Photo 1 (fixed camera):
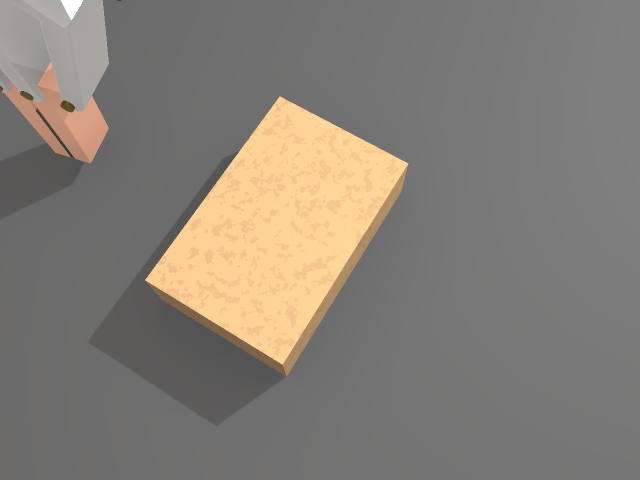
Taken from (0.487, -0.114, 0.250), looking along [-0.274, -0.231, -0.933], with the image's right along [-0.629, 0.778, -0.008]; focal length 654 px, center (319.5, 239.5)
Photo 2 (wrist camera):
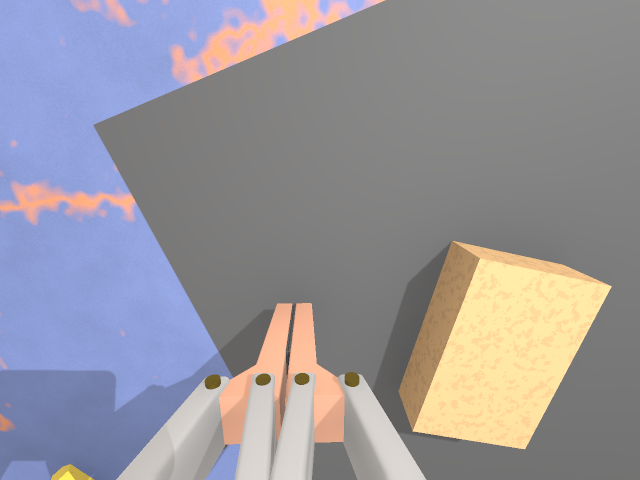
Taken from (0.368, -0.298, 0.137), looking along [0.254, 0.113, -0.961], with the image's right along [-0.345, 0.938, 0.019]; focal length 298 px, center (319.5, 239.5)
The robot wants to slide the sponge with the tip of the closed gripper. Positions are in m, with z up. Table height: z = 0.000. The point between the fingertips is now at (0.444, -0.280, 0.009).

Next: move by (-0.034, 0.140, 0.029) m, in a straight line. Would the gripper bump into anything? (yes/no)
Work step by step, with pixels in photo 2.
Path of the gripper's tip: (294, 320) to (637, 389)
Height above the table: 0.009 m to 0.038 m
After 0.058 m, a finger hits the sponge at (438, 367).
Answer: yes
